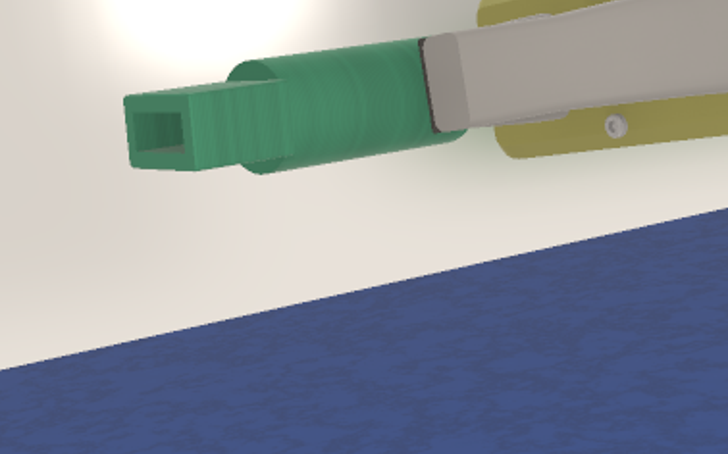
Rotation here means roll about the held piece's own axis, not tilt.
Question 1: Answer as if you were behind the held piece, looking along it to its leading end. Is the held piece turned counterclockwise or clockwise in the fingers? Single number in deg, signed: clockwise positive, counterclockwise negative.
-6
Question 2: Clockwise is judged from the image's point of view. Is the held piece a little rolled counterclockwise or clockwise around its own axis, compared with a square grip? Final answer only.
clockwise
